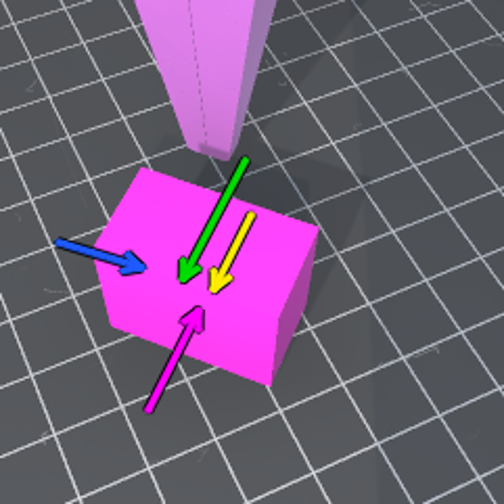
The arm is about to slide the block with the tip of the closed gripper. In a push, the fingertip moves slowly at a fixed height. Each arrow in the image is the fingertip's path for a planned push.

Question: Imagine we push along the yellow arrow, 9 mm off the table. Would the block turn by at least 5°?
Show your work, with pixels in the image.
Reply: The push goes from (251, 214) to (213, 289).
In the image, it goes mostly down.
The center of mass is at (207, 280). Projected to the push's height, it's at (208, 301).
The push's line passes through the center of mass.
Pushing down, through the center of mass, slides it with almost no turn.
Answer: No
